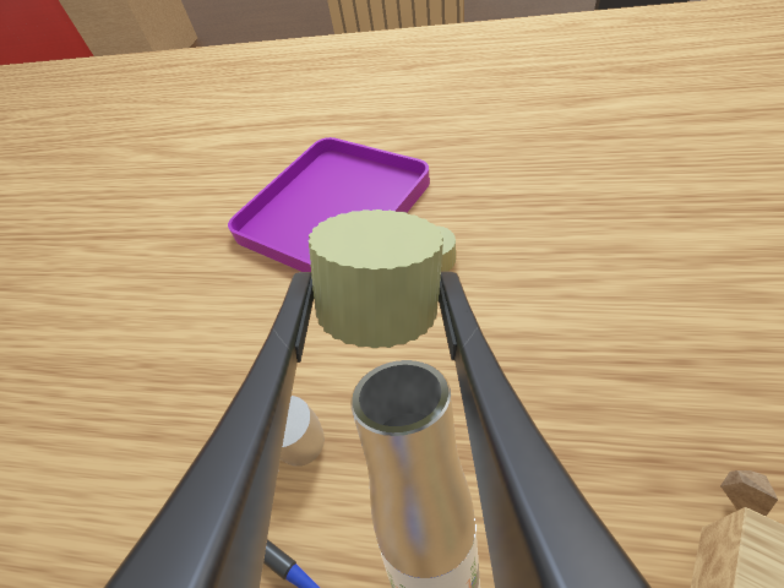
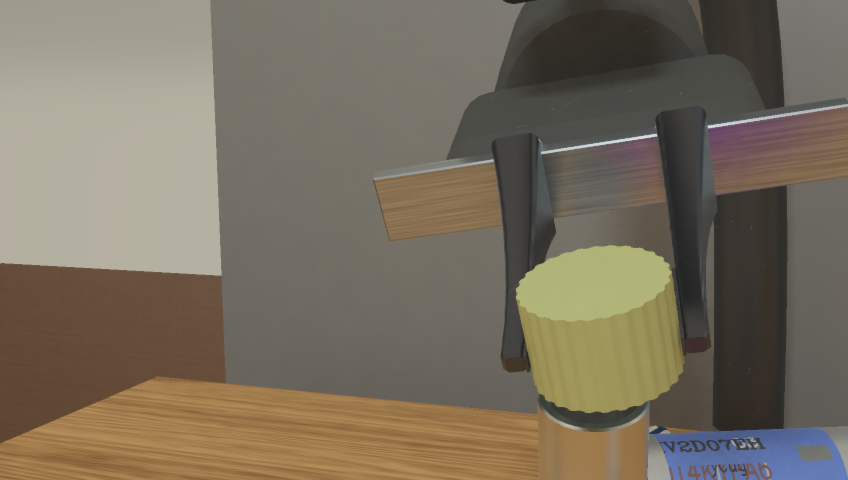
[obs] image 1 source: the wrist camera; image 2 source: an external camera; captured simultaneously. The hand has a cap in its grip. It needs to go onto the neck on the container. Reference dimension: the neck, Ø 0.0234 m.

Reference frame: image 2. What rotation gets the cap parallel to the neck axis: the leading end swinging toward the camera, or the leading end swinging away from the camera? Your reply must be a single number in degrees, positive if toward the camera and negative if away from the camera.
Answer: -0.6
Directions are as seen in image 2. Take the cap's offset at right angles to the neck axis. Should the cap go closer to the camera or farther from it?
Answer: Farther
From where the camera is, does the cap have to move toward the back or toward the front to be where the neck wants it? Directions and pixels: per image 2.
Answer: back
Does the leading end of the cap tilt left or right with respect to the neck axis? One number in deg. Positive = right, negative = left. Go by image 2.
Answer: 9.2
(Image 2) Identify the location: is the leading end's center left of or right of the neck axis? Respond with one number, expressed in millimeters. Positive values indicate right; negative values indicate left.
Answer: 2.8
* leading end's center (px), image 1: (376, 309)
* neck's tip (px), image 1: (399, 393)
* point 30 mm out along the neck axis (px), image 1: (378, 283)
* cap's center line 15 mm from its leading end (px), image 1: (376, 253)
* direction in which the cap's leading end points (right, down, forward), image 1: [-0.02, 0.84, 0.55]
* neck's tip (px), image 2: (593, 396)
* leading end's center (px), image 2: (607, 368)
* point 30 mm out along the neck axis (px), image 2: (594, 269)
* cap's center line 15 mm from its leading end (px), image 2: (595, 300)
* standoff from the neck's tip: 15.4 mm
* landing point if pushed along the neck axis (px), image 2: (607, 434)
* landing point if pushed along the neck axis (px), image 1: (386, 358)
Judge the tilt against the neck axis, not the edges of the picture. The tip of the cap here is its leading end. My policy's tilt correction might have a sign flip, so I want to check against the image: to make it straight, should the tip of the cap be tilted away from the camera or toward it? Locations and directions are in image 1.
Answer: The tip should be tilted toward the camera.
